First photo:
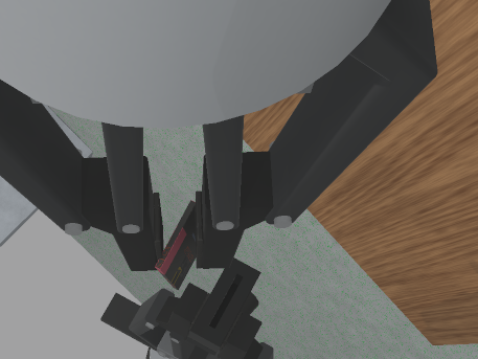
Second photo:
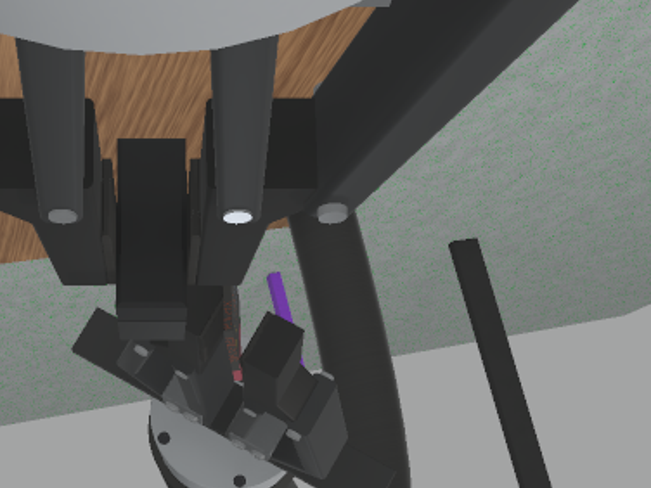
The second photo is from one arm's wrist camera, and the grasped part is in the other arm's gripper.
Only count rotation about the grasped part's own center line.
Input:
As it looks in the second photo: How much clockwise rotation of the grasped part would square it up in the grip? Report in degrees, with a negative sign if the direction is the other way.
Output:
31
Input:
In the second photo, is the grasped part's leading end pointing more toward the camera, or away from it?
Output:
toward
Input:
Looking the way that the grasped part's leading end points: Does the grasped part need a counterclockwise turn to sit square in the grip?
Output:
yes
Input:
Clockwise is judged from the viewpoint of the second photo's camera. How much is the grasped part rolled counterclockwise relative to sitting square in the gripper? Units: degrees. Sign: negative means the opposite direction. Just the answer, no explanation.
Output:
31
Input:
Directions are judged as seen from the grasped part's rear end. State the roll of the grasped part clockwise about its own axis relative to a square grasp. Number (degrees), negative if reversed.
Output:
31
